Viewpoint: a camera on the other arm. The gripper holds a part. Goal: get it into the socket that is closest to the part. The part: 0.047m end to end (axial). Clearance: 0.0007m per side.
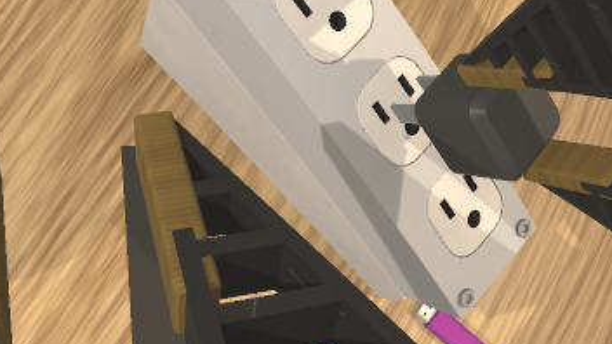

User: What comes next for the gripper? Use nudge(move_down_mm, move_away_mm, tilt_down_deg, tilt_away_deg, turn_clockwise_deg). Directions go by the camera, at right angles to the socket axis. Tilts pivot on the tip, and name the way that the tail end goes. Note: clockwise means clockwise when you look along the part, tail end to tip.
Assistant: nudge(0.0, 0.0, 0, 0, 0)
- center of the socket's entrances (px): (402, 111)
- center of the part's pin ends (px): (417, 112)
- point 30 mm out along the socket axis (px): (463, 113)
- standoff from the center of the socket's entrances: 0.83 cm
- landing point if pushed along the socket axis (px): (402, 111)
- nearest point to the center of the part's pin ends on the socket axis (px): (418, 112)
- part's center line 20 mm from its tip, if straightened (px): (459, 113)
